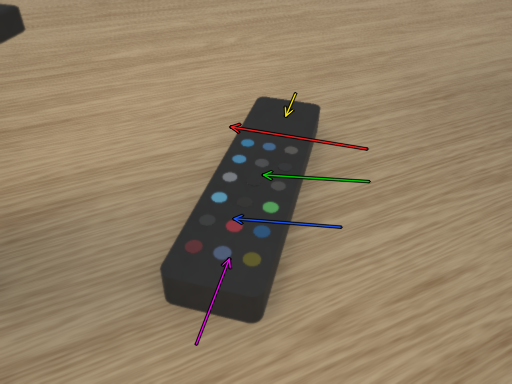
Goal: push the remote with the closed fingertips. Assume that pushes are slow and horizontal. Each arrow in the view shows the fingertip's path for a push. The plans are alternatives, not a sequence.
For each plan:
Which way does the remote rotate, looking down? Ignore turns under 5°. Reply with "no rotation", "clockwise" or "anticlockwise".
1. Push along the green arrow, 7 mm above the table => anticlockwise
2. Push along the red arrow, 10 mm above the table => anticlockwise
